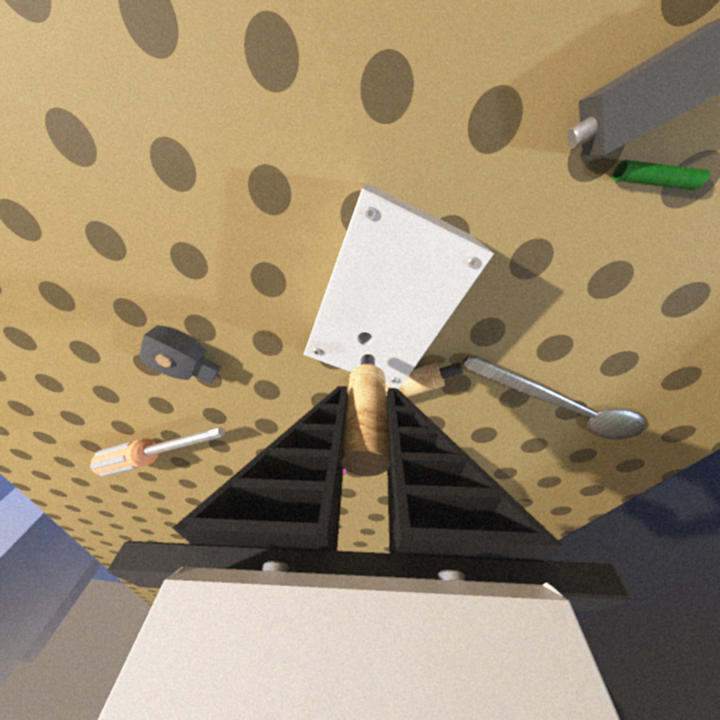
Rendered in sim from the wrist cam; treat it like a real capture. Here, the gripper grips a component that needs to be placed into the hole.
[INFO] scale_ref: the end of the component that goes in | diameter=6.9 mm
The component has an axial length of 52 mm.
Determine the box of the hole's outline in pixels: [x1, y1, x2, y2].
[357, 331, 373, 345]
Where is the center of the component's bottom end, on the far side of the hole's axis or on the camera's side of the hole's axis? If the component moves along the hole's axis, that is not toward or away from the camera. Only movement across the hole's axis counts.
far side
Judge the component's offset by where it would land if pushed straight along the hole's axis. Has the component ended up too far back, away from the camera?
Yes
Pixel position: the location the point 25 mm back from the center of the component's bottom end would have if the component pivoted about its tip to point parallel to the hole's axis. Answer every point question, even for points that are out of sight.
(365, 397)
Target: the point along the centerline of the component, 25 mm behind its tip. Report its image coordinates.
(367, 399)
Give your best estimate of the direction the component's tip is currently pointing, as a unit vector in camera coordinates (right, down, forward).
[0.04, -0.63, 0.78]
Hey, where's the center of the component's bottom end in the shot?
(368, 359)
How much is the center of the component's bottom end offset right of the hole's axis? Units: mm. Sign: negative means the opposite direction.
2
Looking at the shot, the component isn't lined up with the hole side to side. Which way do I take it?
Left
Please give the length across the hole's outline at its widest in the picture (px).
16
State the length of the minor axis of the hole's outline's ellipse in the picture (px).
13
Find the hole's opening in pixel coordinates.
(365, 338)
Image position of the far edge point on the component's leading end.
(367, 365)
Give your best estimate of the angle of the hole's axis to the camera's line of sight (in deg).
32
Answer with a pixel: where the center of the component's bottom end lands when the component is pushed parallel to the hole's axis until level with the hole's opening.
(368, 350)
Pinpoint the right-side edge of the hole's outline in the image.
(373, 339)
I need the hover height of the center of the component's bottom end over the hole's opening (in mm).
7
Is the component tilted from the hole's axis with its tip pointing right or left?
left
